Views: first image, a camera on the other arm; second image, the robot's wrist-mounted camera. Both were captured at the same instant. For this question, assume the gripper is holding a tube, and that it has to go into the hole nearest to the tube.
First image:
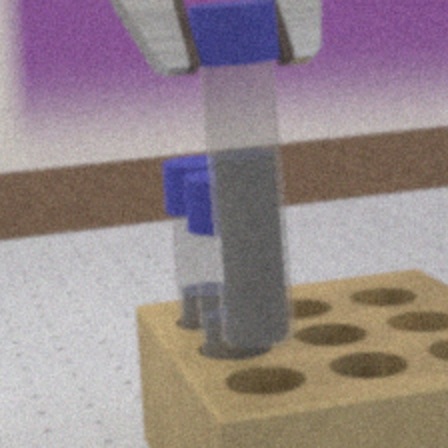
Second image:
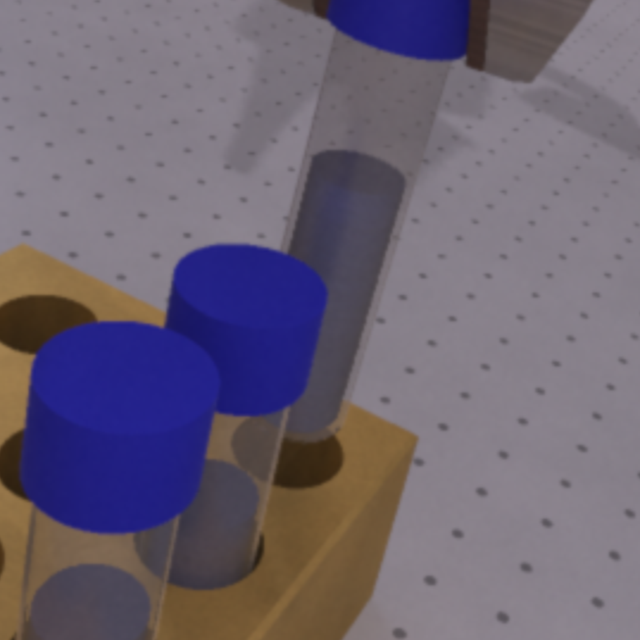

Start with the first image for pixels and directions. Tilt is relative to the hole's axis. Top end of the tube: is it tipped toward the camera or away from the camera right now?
toward

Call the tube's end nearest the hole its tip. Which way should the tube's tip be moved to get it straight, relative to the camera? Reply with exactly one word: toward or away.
toward

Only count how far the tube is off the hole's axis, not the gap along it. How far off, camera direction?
1 mm too far from the camera.
